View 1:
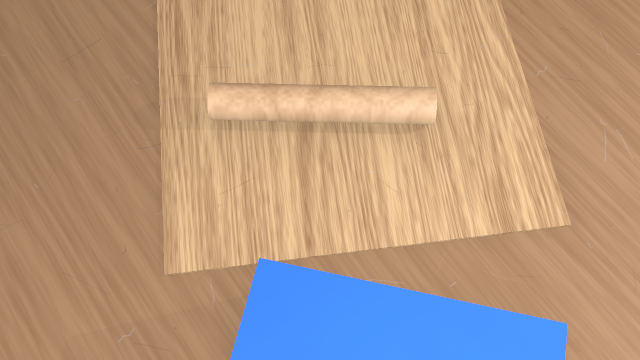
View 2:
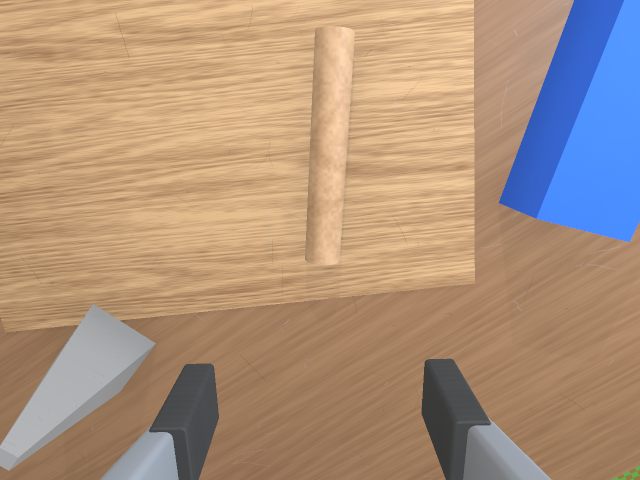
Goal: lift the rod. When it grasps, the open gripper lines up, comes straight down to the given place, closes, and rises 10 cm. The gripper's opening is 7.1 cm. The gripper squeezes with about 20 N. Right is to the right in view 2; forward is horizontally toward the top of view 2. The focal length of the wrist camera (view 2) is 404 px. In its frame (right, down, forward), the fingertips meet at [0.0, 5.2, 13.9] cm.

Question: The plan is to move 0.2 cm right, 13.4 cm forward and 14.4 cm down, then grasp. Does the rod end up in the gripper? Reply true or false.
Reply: true

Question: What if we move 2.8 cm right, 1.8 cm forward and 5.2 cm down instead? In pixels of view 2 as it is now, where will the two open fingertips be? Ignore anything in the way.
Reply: [301, 286] and [456, 283]

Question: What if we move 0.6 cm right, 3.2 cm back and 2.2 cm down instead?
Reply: [248, 424] and [418, 420]

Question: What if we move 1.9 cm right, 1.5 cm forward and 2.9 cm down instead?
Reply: [279, 314] and [454, 310]

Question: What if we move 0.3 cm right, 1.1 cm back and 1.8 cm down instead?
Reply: [238, 387] and [417, 383]

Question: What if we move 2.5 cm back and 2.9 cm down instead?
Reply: [236, 397] and [401, 394]

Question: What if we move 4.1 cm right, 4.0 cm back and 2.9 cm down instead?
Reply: [330, 428] and [491, 425]

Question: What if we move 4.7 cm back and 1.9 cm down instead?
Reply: [235, 460] and [403, 456]
